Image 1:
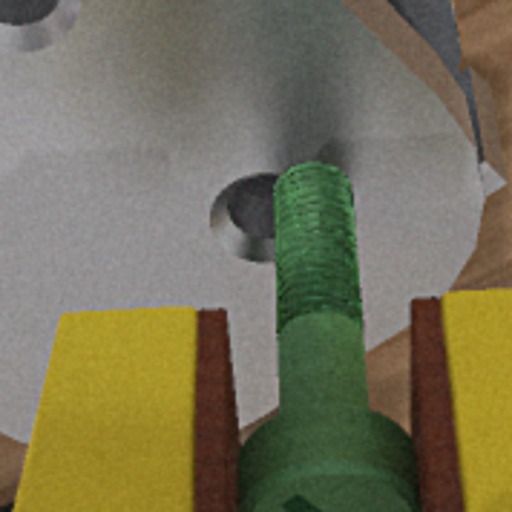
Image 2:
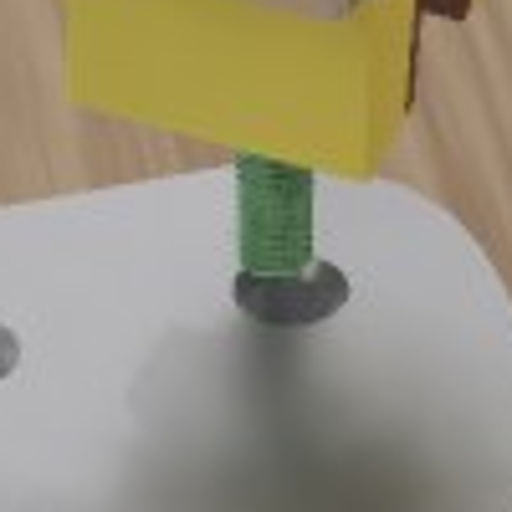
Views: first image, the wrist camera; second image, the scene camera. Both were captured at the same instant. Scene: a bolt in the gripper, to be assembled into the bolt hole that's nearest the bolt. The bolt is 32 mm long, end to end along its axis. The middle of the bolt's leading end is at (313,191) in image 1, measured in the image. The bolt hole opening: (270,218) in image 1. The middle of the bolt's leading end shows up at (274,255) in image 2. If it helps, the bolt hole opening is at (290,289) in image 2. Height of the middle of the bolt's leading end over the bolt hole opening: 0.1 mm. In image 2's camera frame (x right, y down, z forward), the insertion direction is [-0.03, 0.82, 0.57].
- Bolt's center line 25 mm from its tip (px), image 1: (326,444)
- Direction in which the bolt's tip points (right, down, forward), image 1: [-0.10, -0.67, 0.74]
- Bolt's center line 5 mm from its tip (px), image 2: (275,204)
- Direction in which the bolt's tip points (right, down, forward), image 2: [-0.03, 0.82, 0.57]
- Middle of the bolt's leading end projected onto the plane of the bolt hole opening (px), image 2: (274,257)
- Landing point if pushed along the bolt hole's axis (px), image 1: (313,190)
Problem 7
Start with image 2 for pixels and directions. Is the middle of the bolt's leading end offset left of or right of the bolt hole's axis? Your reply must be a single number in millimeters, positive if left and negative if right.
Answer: 1.3
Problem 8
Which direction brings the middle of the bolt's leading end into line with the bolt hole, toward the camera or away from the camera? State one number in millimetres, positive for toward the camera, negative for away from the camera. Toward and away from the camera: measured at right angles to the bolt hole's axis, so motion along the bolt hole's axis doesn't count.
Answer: 3.9
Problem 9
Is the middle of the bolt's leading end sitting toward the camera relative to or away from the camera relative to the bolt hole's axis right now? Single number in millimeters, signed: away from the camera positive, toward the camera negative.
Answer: 3.9
